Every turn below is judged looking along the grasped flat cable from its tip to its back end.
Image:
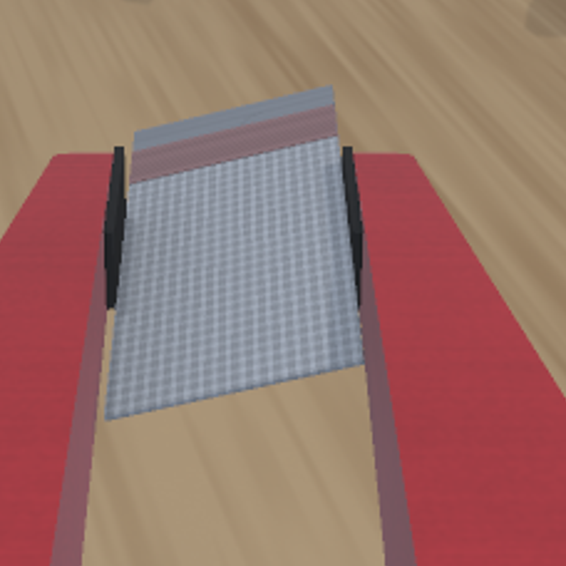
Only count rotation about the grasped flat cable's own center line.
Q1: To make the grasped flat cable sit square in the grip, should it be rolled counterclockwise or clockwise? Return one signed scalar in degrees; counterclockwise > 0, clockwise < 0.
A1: 15

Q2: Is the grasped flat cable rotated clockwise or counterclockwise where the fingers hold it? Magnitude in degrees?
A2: Clockwise, 15°
